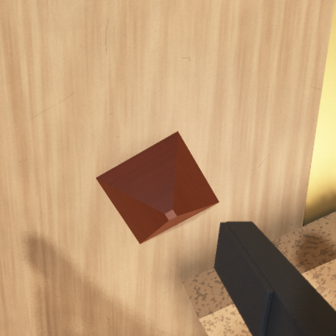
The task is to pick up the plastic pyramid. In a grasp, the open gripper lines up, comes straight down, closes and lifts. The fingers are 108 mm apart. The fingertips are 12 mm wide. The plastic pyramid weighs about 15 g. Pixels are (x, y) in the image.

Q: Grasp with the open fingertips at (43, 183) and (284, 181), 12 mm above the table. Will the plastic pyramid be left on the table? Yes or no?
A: Yes
